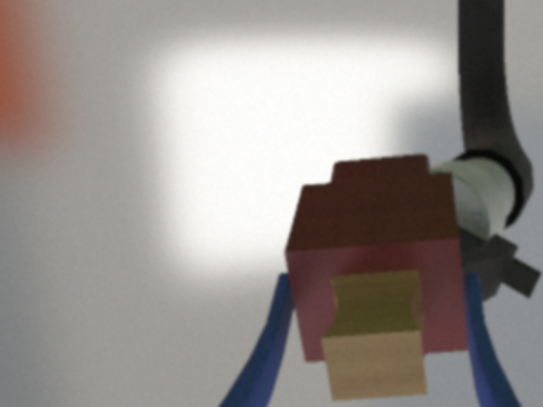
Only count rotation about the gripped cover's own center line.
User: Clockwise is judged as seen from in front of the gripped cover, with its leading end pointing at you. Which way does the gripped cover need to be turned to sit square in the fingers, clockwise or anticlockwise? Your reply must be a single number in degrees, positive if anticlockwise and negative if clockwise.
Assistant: 5
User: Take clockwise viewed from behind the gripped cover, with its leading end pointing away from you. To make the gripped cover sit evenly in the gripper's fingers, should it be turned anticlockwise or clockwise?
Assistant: Clockwise
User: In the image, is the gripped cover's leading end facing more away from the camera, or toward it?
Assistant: Away
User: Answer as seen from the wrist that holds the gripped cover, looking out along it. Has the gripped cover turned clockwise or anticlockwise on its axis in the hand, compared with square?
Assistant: Anticlockwise
